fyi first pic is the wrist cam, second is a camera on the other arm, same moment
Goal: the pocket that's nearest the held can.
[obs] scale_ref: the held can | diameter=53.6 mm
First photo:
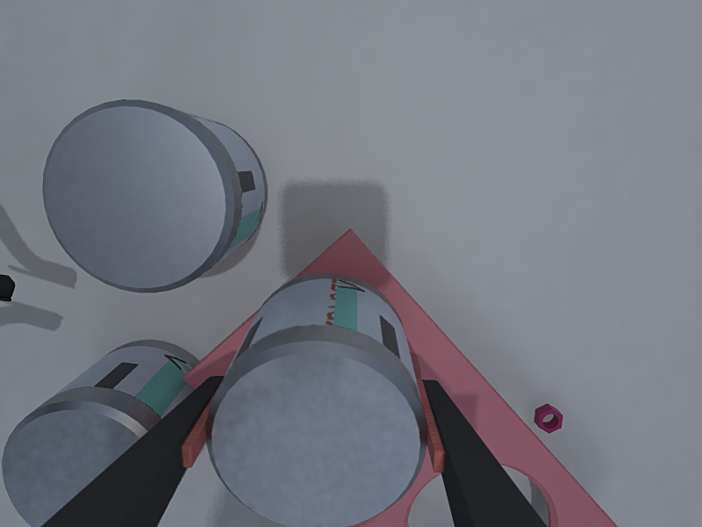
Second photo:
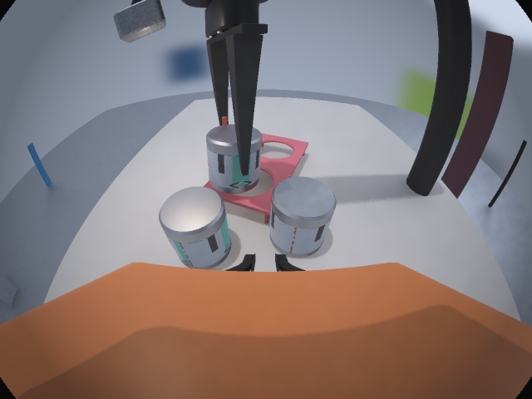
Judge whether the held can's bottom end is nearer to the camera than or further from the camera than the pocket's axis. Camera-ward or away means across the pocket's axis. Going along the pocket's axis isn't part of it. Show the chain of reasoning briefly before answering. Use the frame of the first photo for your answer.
The first photo: leading end at (328, 344), pocket at (338, 383)
The second photo: leading end at (234, 179), pocket at (248, 178)
Let g be the gap along the axis, d the offset away from the first photo's camera, and s the offset to the right in the first photo
s ≈ -5.2 mm
In the first photo it looks -12.8 mm out along the axis: 0.44 g + 0.9 d + 0.03 s = -12.8
In the second photo it looks 0.2 mm out along the axis: 0.81 g + 0.14 d + 0.57 s = 0.2
Solving: g = 6.9 mm, d = -17.4 mm
Answer: nearer
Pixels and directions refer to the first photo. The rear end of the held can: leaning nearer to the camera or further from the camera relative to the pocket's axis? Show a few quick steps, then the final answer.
Leading end at (328, 344)
50 mm back along its center line: (317, 436)
If it were straight, that would be at (316, 421)
The difference has a component of 15.0 px further from the camera
At about 3.7 px/mm, that's 15.0 / 3.7 = 4.1 mm
Its rear end leans asin(4.1 / 50) = 5° that way, so its leading end points nearer to the camera
Answer: further
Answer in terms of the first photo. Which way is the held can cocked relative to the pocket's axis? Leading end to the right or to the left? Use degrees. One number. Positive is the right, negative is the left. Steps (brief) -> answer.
Leading end at (328, 344)
50 mm back along its center line: (317, 436)
If it were straight, that would be at (316, 421)
The difference has a component of 1.9 px to the right
At about 4.08 px/mm, that's 1.9 / 4.08 = 0.5 mm
Its rear end leans asin(0.5 / 50) = 1° that way, so its leading end points to the left
Answer: -1
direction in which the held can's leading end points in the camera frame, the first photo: [0.01, -0.29, 0.96]
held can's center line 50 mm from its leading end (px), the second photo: (234, 136)
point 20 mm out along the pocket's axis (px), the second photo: (247, 164)
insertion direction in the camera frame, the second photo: [-0.02, 0.74, 0.67]
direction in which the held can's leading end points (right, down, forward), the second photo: [-0.09, 0.76, 0.64]
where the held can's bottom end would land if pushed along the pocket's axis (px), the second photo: (234, 184)
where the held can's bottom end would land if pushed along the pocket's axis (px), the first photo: (329, 337)
